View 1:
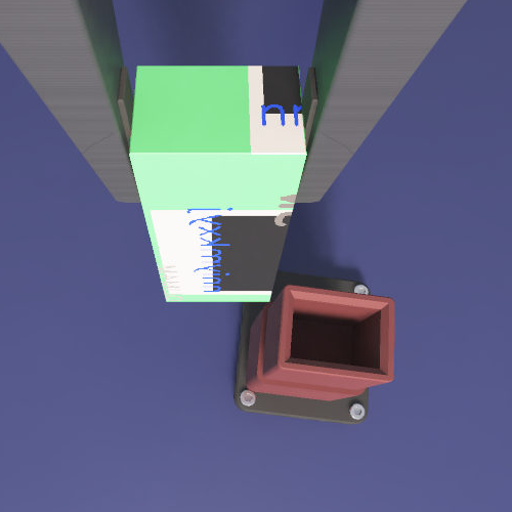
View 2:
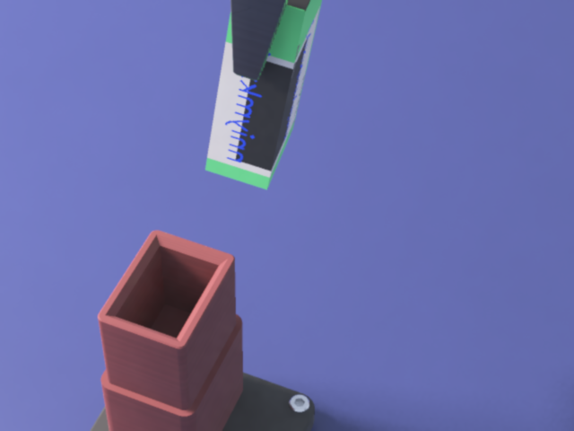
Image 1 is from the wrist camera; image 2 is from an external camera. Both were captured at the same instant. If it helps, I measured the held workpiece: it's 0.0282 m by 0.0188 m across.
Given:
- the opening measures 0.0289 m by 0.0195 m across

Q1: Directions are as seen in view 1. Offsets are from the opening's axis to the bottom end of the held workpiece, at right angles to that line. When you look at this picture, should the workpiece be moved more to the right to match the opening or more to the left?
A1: right
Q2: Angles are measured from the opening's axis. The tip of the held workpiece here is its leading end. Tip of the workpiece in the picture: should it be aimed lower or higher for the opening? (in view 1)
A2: higher
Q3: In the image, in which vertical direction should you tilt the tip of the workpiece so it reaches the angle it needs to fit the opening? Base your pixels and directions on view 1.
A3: Up
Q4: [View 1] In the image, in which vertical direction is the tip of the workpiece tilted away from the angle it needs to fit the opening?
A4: Down
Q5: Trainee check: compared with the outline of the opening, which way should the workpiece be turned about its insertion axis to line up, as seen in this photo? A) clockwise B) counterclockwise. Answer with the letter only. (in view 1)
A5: A
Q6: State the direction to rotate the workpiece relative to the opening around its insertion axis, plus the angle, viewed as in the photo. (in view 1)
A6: clockwise, 6°
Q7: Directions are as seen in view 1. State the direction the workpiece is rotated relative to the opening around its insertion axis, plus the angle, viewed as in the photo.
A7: counterclockwise, 6°
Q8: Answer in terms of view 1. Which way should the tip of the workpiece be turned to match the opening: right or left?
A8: Left
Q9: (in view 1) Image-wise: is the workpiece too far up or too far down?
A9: Too far up
